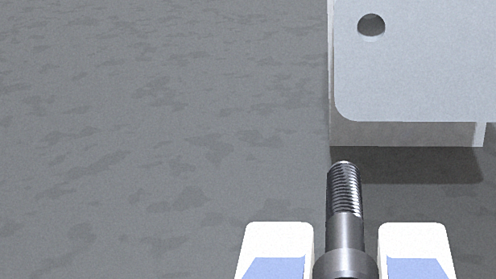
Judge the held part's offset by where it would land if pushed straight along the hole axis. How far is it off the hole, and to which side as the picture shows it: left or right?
7 mm to the left
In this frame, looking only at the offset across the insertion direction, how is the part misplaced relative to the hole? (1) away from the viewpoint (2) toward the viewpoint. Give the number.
1
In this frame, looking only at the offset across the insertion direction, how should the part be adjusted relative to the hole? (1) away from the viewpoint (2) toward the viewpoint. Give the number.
2
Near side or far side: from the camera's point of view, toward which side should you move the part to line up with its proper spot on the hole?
Near side
